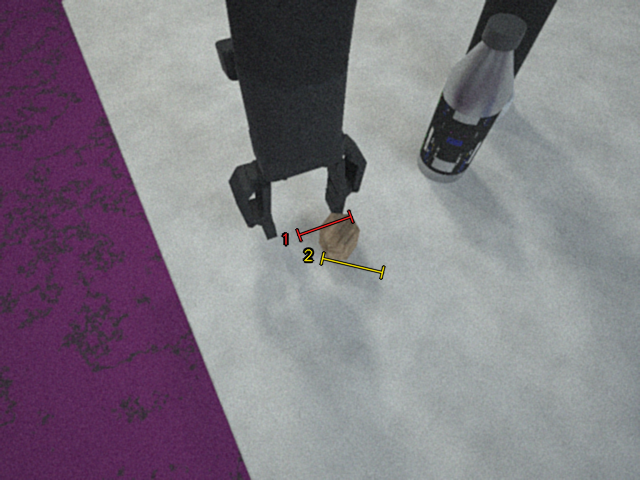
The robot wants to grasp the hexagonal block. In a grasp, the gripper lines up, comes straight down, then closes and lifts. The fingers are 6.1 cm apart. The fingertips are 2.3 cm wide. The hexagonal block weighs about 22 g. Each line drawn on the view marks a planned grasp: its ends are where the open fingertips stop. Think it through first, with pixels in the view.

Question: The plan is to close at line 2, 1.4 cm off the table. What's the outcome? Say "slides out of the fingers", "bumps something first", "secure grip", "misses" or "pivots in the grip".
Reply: Open fingertips: (322, 258) and (382, 272)
Way in: a finger hits the hexagonal block at (325, 238).
Answer: bumps something first
